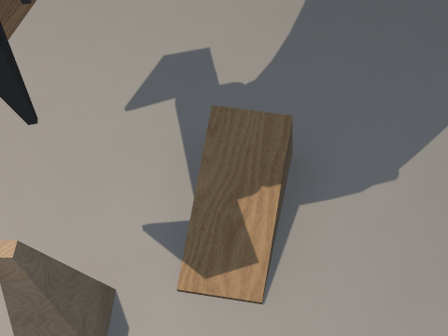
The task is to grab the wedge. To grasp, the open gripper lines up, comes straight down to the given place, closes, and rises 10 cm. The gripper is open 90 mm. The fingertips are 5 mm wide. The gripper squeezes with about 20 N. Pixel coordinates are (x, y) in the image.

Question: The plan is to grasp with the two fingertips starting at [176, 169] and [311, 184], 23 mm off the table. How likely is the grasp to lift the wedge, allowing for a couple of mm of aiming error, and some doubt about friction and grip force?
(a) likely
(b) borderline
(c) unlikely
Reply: a
